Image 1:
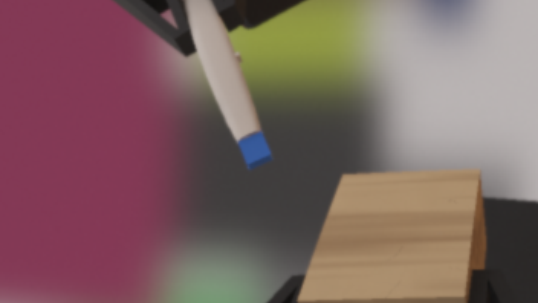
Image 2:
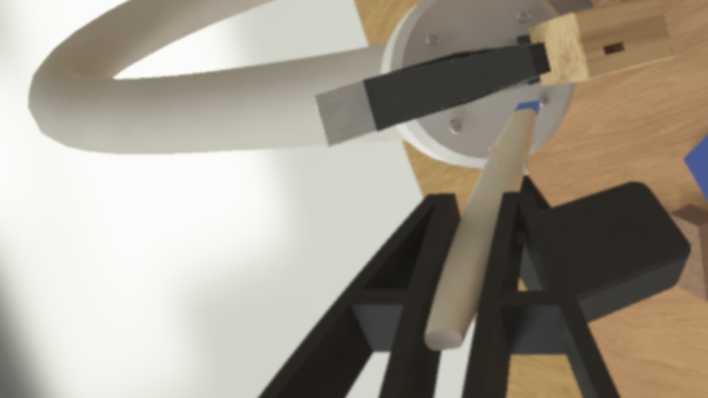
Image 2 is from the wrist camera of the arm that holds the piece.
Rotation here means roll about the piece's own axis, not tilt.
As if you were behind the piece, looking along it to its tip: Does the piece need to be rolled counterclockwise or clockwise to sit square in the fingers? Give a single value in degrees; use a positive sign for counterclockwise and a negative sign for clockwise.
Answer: -9
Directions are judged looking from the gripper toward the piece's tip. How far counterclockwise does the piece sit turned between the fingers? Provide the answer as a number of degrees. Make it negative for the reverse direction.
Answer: 9
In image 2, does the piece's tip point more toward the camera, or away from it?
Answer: Away
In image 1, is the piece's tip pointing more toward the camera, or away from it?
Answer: Toward
